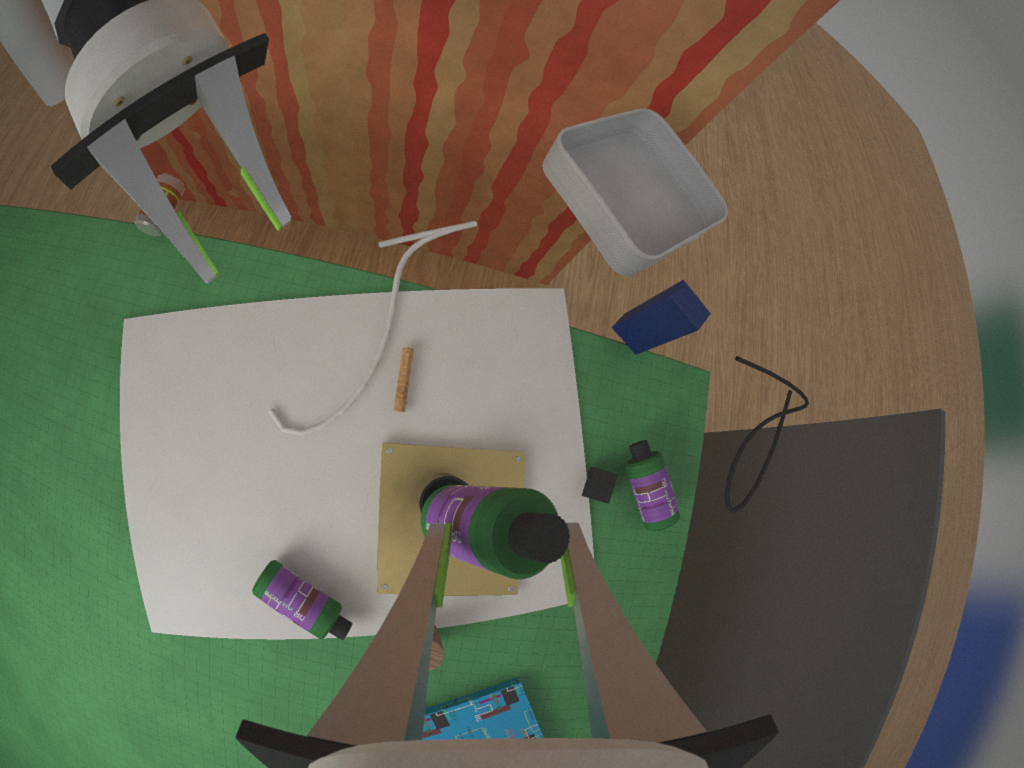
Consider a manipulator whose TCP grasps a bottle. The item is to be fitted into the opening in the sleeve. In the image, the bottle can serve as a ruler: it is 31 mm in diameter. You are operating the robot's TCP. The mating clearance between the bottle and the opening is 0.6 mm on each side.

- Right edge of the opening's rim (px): (473,503)
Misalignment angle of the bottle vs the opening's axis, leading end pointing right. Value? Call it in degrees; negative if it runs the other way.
-18
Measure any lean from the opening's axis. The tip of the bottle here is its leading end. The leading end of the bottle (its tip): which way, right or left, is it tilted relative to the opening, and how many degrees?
Left, 18°
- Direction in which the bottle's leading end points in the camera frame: [-0.54, 0.18, 0.82]
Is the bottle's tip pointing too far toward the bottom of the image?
Yes
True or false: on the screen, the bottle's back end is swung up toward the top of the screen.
True
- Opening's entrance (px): (448,504)
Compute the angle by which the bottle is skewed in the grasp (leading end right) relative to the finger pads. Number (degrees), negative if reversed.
-32
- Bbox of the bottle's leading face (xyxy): [423, 489, 478, 548]
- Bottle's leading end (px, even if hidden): (451,519)
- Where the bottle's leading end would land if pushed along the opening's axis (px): (435,497)
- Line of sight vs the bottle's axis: 25°
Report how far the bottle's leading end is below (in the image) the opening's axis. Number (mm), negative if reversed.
-4
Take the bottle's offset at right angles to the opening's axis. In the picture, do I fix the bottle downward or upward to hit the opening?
Fix it downward in the picture.
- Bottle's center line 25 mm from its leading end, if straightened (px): (459,529)
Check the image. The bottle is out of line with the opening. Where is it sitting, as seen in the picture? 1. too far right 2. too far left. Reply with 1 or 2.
2
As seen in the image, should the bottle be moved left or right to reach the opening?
Right
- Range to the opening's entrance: 27.4 cm
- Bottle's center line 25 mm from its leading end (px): (478,525)
